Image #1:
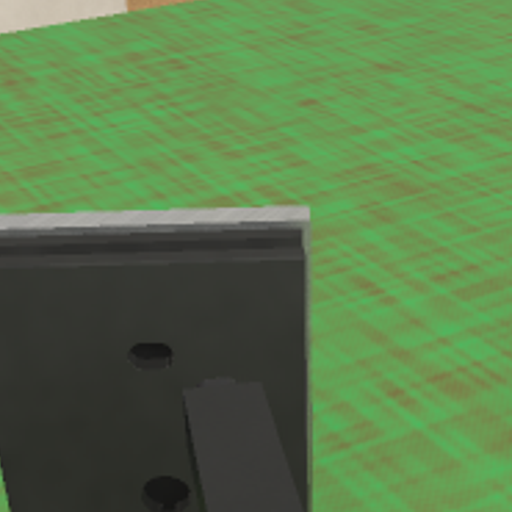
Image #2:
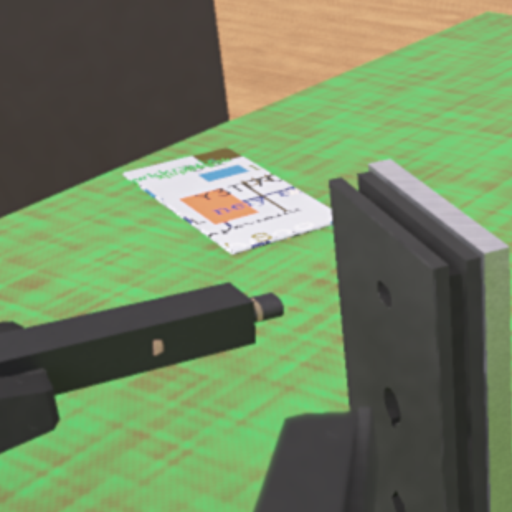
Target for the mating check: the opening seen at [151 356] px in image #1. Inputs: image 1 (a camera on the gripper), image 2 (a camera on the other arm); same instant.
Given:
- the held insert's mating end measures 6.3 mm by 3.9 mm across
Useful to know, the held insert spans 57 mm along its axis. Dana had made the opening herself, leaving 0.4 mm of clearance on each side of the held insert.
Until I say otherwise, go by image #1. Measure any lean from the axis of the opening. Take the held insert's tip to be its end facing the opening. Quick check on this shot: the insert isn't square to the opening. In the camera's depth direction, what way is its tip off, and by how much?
Away from the camera, 5.8°
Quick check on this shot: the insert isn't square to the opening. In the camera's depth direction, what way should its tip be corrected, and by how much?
Toward the camera, 5.8°
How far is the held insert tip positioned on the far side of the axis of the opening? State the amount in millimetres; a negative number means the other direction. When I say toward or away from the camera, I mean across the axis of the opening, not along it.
-11.6
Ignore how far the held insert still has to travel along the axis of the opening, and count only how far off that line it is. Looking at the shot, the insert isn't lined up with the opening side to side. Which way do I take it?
Left
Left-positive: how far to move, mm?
10.0 mm
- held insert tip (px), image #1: (217, 390)
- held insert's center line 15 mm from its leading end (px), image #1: (231, 444)
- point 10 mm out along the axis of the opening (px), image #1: (147, 389)
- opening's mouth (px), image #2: (384, 294)
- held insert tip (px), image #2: (276, 304)
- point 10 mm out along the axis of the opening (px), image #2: (340, 305)
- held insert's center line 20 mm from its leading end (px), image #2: (177, 328)
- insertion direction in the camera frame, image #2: [0.86, -0.25, 0.44]
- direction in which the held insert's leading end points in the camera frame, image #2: [0.78, -0.24, 0.58]
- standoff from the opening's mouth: 27.1 mm
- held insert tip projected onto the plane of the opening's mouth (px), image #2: (405, 272)
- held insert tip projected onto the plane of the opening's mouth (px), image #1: (219, 297)
